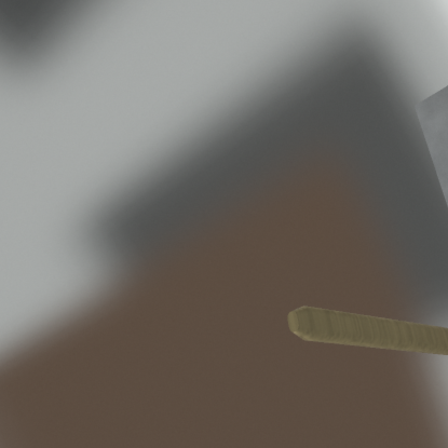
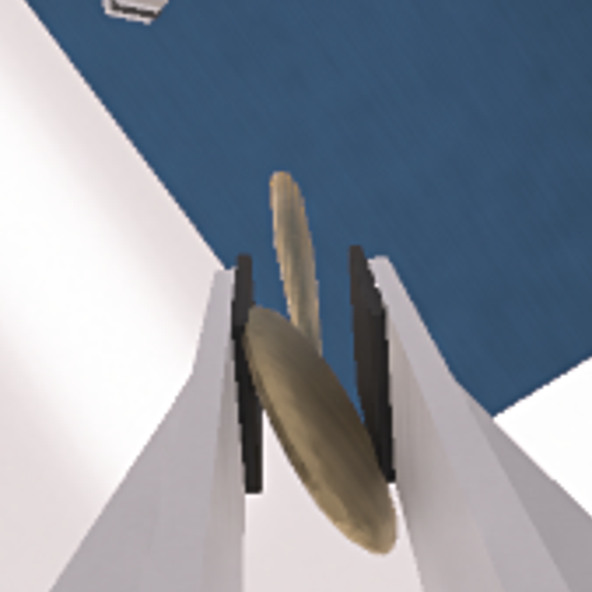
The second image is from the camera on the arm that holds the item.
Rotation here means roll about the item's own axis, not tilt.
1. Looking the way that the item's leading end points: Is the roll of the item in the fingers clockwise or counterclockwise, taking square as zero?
counterclockwise
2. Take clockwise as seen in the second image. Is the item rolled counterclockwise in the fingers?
yes
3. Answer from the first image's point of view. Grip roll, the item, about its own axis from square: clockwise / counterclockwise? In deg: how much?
31° clockwise
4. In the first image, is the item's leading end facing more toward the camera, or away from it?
toward
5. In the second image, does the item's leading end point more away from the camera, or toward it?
away
